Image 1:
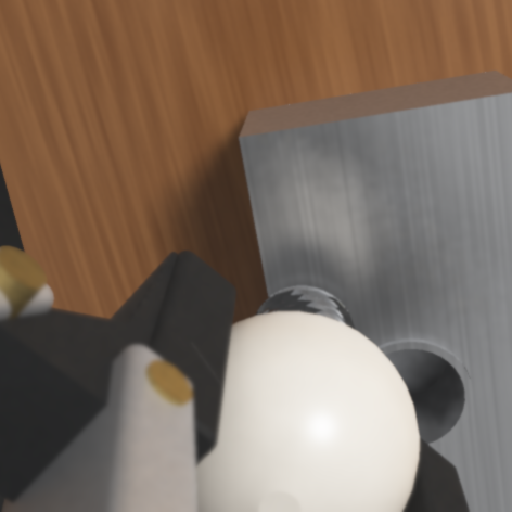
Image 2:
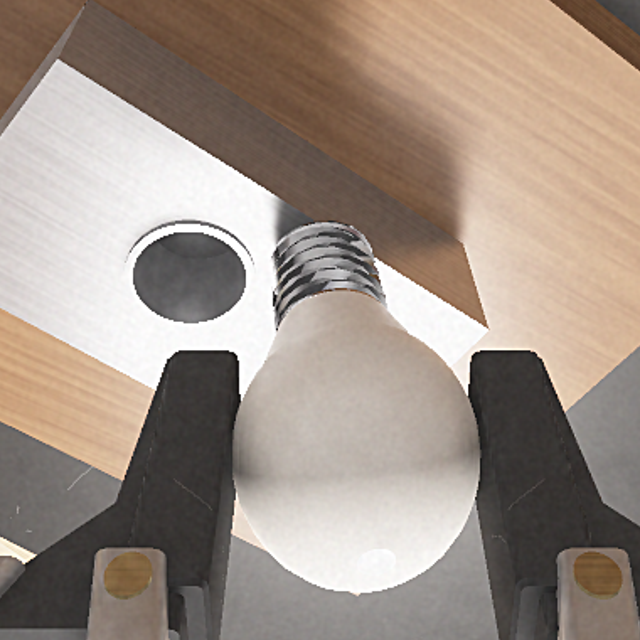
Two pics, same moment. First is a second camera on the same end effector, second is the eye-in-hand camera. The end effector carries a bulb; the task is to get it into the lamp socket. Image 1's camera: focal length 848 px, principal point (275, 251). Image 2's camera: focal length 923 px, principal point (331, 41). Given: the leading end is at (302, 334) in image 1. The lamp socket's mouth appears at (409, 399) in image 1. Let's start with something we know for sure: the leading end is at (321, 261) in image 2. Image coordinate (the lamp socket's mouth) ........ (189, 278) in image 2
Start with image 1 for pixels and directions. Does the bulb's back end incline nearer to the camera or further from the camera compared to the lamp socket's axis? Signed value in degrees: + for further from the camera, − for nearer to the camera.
-4

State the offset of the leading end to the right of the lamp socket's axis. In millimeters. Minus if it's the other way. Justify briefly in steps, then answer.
Leading end at (302, 334), lamp socket at (409, 399)
Gap along the axis ≈ 0.8 mm
Pushed straight in, it lands at (302, 332)
Its miss has a component of 97.7 px to the left
Scale that way ≈ 6.21 px/mm
Offset = 97.7 / 6.21 = 15.7 mm
Answer: -15.7

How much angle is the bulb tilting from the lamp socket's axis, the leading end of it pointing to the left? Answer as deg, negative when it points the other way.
-2

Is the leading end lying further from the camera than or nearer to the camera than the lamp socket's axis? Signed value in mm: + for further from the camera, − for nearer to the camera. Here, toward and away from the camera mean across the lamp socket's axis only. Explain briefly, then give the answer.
Image 1: leading end at (302, 334), lamp socket at (409, 399)
Image 2: leading end at (321, 261), lamp socket at (189, 278)
Let g be the gap along the axis, d the offset away from image 1's camera, and s the offset to the right in image 1
s ≈ -15.7 mm
In image 1 it looks -13.3 mm out along the axis: 0.49 g + 0.87 d + 0.1 s = -13.3
In image 2 it looks -4.7 mm out along the axis: 0.62 g - 0.39 d + 0.68 s = -4.7
Solving: g = 0.9 mm, d = -14.0 mm
Answer: -14.0

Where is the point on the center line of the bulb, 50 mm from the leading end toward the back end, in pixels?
(280, 505)

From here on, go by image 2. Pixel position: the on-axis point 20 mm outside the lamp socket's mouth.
(176, 370)

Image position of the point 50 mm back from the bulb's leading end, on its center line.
(375, 554)

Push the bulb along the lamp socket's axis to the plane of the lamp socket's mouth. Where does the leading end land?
(321, 258)
